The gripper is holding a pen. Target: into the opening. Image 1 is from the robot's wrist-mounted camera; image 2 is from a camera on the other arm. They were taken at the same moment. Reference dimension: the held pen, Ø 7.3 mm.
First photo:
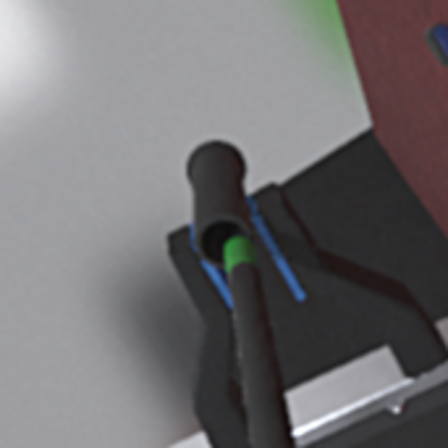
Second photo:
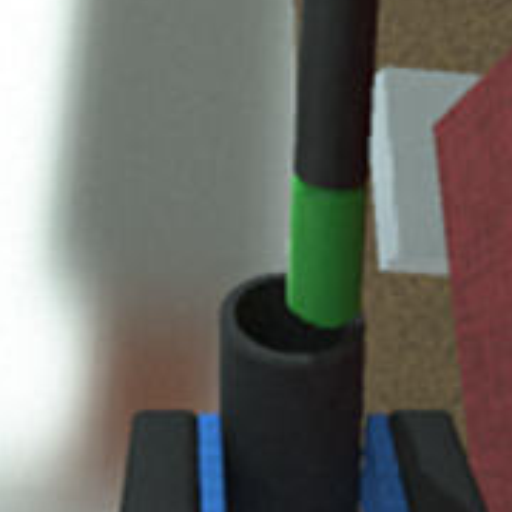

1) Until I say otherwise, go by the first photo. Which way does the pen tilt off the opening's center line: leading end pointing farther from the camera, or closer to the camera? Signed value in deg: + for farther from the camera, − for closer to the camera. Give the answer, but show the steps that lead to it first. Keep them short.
Leading end at x=239, y=249
50 mm back along its center line: x=258, y=357
If it were straight, that would be at x=255, y=368
The difference has a component of 9.6 px closer to the camera
At about 4.57 px/mm, that's 9.6 / 4.57 = 2.1 mm
Its tail end leans asin(2.1 / 50) = 2° that way, so its leading end points farther from the camera
Final answer: 2
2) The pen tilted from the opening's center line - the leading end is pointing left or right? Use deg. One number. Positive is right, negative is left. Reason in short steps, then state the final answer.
Leading end at x=239, y=249
50 mm back along its center line: x=258, y=357
If it were straight, that would be at x=255, y=368
The difference has a component of 4.0 px right
At about 5.31 px/mm, that's 4.0 / 5.31 = 0.8 mm
Its tail end leans asin(0.8 / 50) = 1° that way, so its leading end points left
Final answer: -1
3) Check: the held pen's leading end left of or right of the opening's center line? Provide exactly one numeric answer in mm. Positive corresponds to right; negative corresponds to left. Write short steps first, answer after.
Leading end at x=239, y=249, opening at x=224, y=242
Gap along the axis ≈ 2.3 mm
Pushed straight in, it lands at x=239, y=245
Its miss has a component of 14.5 px right
Scale that way ≈ 4.16 px/mm
Offset = 14.5 / 4.16 = 3.5 mm
Final answer: 3.5
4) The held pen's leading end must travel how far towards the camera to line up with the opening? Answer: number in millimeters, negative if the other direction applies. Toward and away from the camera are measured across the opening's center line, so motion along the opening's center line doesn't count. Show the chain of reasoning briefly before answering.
The first photo: leading end at x=239, y=249, opening at x=224, y=242
The second photo: leading end at x=323, y=310, opening at x=292, y=314
Let g be the gap along the axis, d the offset away from the first photo's camera, and s the offset to the right in the first photo
s ≈ 3.5 mm
In the first photo it looks 2.2 mm out along the axis: 0.44 g + 0.9 d - 0.02 s = 2.2
In the second photo it looks 0.6 mm out along the axis: 0.81 g - 0.57 d - 0.14 s = 0.6
Solving: g = 2.3 mm, d = 1.4 mm
Final answer: 1.4
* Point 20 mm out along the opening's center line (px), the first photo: x=228, y=281
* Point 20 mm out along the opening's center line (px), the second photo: x=295, y=128
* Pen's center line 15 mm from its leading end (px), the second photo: x=331, y=165
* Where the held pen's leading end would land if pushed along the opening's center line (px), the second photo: x=323, y=331
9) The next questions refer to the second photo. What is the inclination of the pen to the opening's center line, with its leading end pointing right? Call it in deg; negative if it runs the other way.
-1
